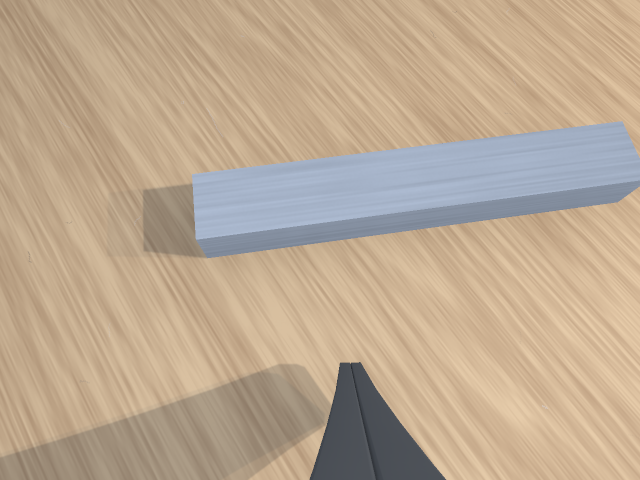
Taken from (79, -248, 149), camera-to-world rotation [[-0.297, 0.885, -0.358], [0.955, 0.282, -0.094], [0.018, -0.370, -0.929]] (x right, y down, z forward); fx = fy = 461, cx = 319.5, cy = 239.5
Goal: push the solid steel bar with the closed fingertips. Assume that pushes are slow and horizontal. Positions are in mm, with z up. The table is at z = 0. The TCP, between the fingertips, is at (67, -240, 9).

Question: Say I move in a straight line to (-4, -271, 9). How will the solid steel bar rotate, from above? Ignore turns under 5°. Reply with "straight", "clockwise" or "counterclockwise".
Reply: clockwise

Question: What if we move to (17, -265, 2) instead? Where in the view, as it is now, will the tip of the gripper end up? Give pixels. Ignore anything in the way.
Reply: (317, 224)

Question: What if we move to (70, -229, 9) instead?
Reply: (384, 411)
